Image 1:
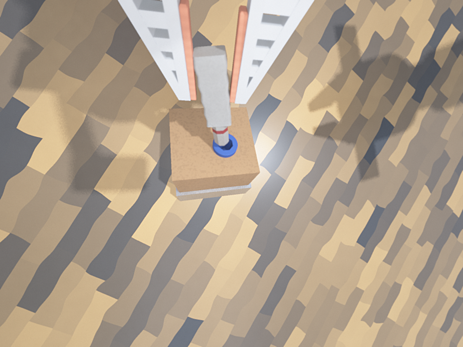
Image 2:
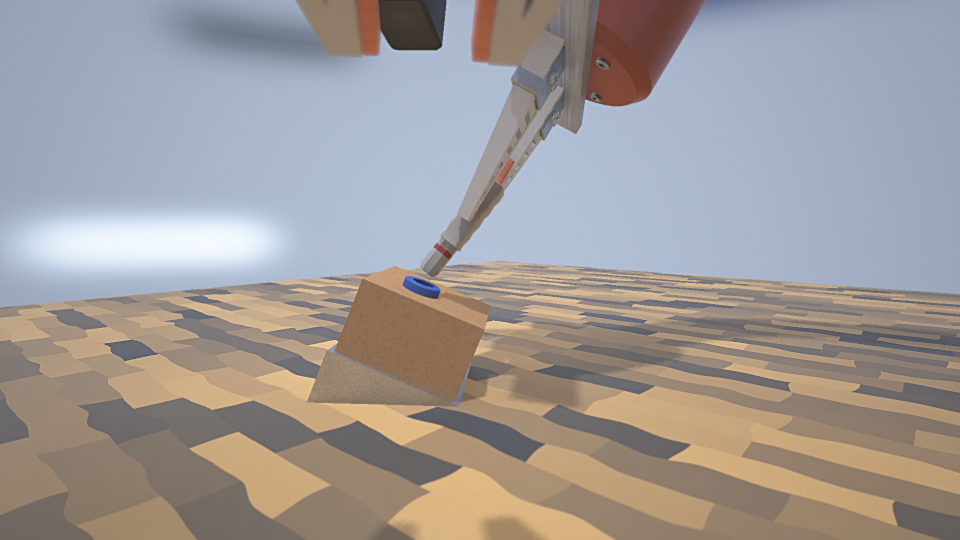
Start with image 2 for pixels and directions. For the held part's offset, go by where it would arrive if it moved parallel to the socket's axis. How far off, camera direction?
2.4 mm too far from the camera.
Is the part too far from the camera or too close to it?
Too far from the camera, by 2.4 mm.
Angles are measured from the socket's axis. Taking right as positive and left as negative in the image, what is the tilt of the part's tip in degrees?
-17°
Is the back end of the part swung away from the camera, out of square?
Yes
